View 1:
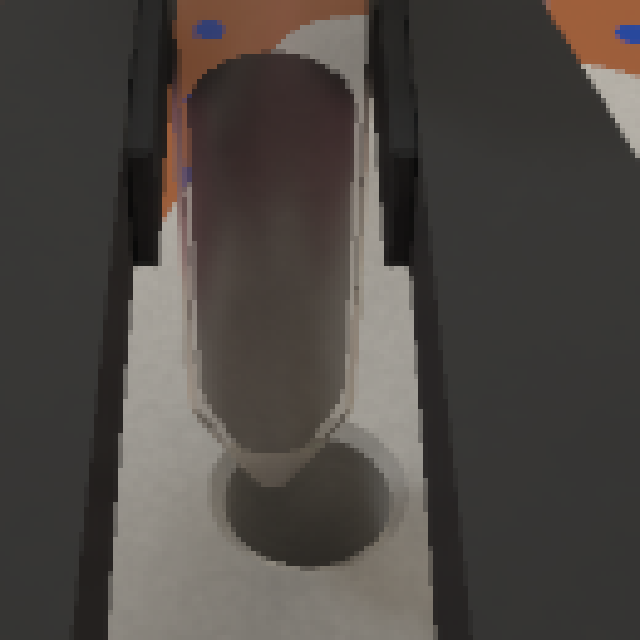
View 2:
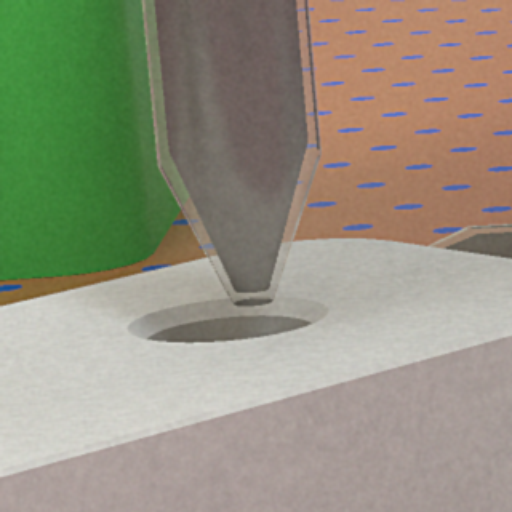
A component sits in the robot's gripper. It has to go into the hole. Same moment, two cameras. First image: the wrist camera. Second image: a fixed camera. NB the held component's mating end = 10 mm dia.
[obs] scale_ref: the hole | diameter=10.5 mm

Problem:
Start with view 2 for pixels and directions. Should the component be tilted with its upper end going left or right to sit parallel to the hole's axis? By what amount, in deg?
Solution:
Left, 1°

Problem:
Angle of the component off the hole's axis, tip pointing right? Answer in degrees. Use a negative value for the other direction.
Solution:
-1

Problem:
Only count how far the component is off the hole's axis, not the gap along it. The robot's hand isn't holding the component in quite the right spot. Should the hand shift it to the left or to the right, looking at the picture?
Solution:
It should shift it to the left.

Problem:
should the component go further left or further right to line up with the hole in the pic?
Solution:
further left

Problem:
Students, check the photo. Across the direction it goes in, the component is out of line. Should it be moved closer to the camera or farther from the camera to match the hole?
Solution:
Farther

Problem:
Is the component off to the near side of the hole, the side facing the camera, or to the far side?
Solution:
near
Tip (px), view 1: (272, 472)
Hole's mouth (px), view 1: (308, 491)
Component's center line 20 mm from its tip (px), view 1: (271, 263)
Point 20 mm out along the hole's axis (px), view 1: (313, 283)
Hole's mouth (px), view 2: (228, 319)
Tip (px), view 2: (253, 302)
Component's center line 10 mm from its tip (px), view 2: (238, 141)
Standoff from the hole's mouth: 1 mm
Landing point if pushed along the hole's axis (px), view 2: (255, 322)
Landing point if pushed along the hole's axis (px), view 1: (272, 484)

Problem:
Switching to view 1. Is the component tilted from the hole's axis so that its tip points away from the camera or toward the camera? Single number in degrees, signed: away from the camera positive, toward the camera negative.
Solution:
1
